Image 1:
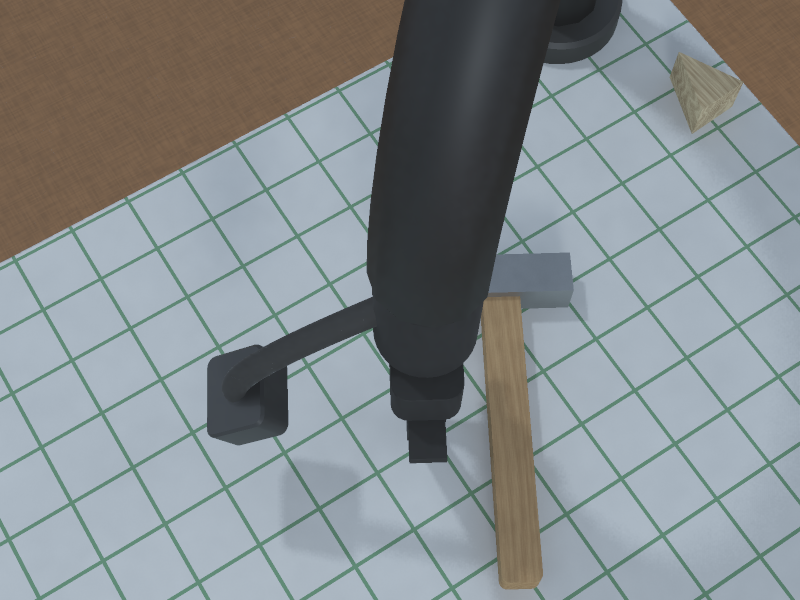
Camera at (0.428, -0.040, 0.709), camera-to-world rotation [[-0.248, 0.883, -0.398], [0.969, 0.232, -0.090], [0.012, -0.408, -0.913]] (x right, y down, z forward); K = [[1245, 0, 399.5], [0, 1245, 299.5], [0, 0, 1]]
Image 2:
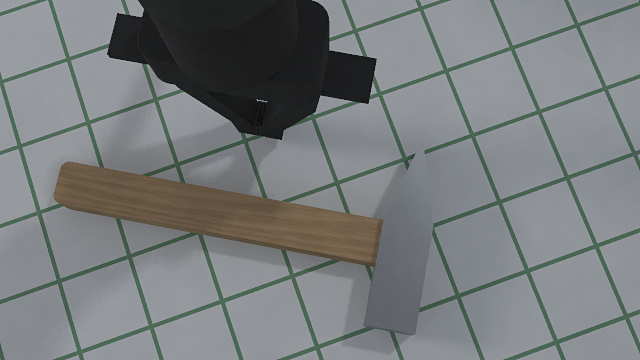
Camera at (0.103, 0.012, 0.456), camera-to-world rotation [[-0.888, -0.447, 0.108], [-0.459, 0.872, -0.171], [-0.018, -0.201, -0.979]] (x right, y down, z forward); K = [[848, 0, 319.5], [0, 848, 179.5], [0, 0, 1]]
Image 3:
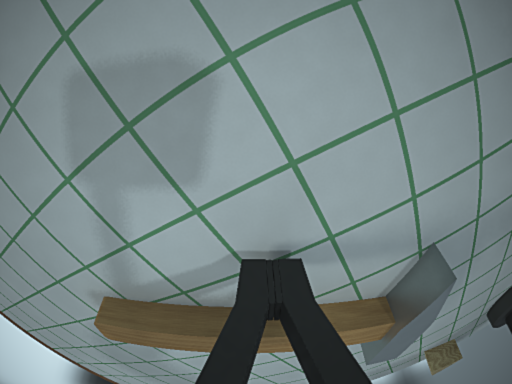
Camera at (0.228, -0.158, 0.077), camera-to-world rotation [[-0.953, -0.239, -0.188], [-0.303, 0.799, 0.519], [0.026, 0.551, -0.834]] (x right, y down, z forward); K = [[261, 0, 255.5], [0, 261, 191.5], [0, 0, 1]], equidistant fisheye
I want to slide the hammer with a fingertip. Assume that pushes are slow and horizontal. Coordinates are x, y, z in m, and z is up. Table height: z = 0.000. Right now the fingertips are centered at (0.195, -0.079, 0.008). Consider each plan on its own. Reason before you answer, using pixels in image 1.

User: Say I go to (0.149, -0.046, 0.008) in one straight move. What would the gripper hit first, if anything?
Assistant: Path of the gripper's tip: (418, 420) to (489, 364)
Height above the table: 0.008 m to 0.008 m
After 0.045 m, a finger hits the hammer at (487, 368).
Answer: The hammer

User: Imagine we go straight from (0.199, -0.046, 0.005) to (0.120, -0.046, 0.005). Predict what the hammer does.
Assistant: Center of mass: (505, 297)
Path: (471, 441) to (500, 323)
Looking along the push, its line passes 0.001 m right of the center of mass.
The fingertip meets that side 74° from head-on, so it slides along it, and the force ends up right of the center of mass.
That turns it counterclockwise.
Answer: It slides, and turns counterclockwise by about 25° (seen from above).
